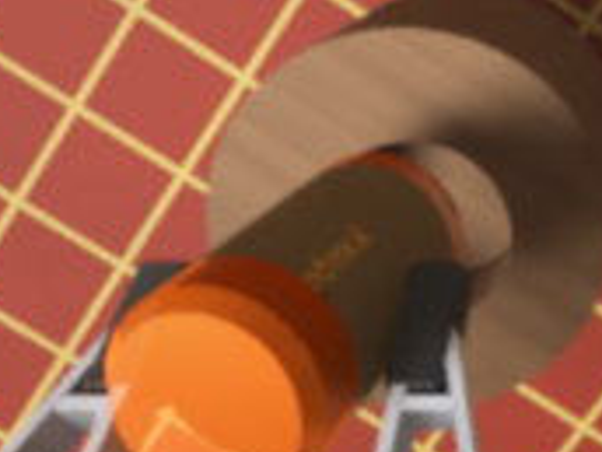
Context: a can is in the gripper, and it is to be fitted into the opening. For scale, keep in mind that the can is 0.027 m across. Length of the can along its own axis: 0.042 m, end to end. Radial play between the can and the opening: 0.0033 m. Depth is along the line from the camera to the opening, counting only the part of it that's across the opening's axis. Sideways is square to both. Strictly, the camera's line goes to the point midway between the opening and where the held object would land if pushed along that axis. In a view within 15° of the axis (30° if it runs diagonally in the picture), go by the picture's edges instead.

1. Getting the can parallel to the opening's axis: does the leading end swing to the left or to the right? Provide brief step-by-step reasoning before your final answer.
Leading end at (388, 228)
30 mm back along its center line: (272, 342)
If it were straight, that would be at (306, 342)
The difference has a component of 29.1 px to the left
At about 8.22 px/mm, that's 29.1 / 8.22 = 3.5 mm
Its tail end leans asin(3.5 / 30) = 7° that way, so its leading end points to the right
Answer: Left
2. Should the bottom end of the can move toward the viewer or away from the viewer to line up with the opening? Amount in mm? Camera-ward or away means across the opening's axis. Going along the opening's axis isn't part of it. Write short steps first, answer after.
Leading end at (388, 228), opening at (413, 234)
Gap along the axis ≈ 11.2 mm
Pushed straight in, it lands at (410, 197)
Its miss has a component of 29.8 px toward the viewer
Scale that way ≈ 5.46 px/mm
Offset = 29.8 / 5.46 = 5.5 mm
Answer: Away, 5.5 mm
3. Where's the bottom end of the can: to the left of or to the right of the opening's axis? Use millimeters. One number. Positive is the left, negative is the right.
+3.9
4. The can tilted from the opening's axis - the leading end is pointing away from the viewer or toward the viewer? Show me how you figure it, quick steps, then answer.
Leading end at (388, 228)
30 mm back along its center line: (272, 342)
If it were straight, that would be at (306, 342)
The difference has a component of 19.0 px away from the viewer
At about 7.39 px/mm, that's 19.0 / 7.39 = 2.6 mm
Its tail end leans asin(2.6 / 30) = 5° that way, so its leading end points toward the viewer
Answer: Toward
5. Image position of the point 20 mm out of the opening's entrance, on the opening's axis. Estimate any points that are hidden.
(372, 298)
